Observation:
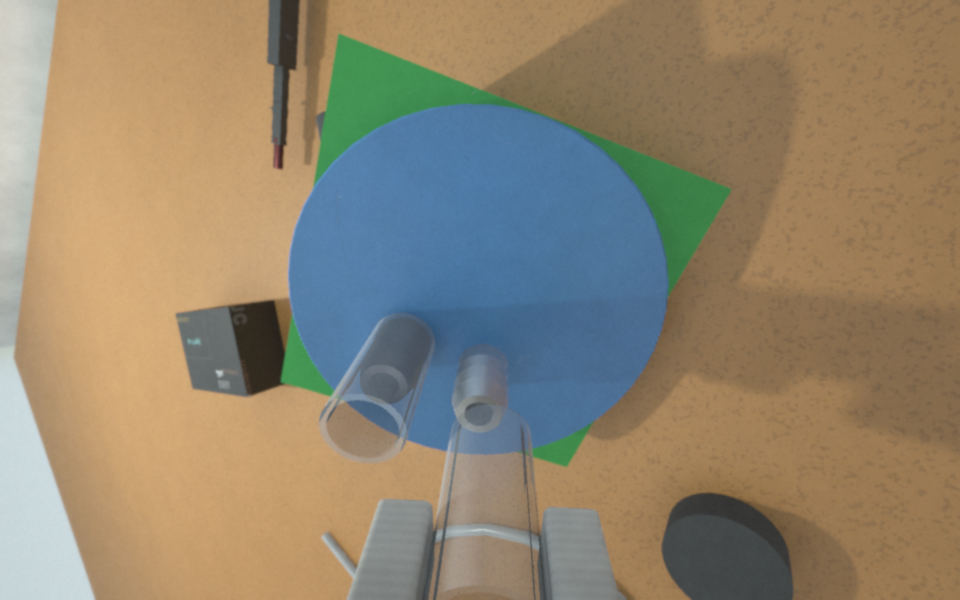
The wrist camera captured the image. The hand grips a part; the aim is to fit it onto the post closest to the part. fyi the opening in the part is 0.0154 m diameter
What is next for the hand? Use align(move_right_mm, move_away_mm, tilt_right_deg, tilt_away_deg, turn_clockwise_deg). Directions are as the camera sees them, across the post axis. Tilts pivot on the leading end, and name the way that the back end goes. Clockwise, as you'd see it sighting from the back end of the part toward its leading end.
align(-3.1, 1.2, 0, 0, 0)
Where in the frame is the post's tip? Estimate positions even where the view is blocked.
[479, 414]
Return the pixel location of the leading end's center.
[490, 435]
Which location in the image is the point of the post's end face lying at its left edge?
[455, 412]
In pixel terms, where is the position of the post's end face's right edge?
[502, 415]
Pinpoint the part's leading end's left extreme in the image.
[450, 433]
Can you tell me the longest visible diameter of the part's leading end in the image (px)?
80 px
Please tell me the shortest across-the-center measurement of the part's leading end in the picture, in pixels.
62 px
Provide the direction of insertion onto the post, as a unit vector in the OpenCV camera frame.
[0.04, -0.40, 0.91]
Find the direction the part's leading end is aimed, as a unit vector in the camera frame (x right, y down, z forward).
[0.04, -0.40, 0.91]
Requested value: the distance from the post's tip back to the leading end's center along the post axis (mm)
8.7 mm
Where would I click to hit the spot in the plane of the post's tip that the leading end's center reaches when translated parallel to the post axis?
[491, 411]
